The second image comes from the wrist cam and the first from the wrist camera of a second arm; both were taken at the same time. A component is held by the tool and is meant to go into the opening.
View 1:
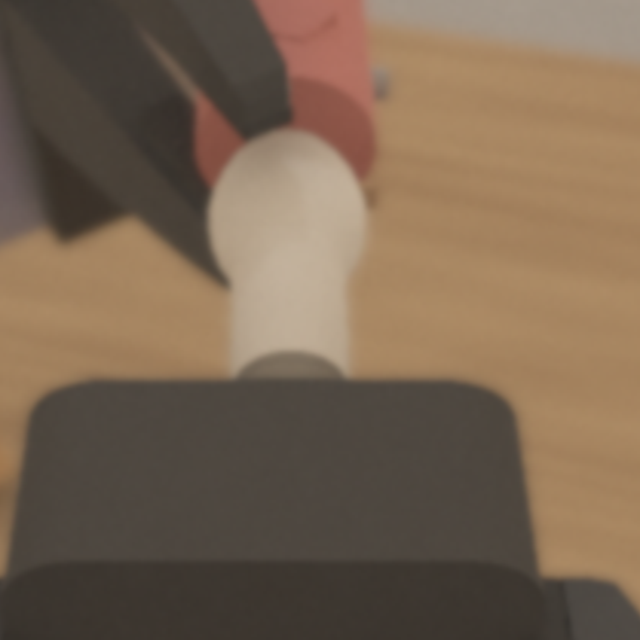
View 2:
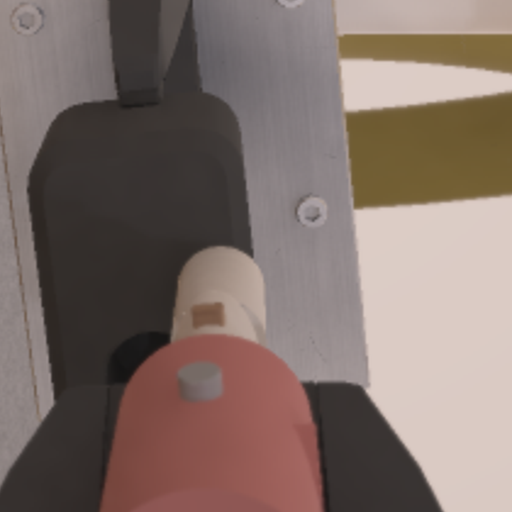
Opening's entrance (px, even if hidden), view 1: (163, 464)
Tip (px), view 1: (290, 390)
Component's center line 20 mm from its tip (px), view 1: (287, 201)
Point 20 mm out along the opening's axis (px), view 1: (176, 267)
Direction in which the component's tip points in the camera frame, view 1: [0.00, 0.62, -0.79]
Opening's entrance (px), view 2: (153, 379)
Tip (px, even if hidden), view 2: (221, 286)
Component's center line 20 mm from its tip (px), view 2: (216, 384)
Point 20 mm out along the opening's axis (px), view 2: (144, 492)
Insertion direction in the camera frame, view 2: [-0.01, -0.14, 0.99]
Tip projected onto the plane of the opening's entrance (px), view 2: (221, 285)
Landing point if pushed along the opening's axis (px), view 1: (290, 393)
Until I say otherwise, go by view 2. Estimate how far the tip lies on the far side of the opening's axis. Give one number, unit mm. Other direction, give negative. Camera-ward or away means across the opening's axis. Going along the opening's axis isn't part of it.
-10
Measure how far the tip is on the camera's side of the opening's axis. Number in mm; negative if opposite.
10
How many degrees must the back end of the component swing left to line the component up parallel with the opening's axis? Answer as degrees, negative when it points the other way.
-2
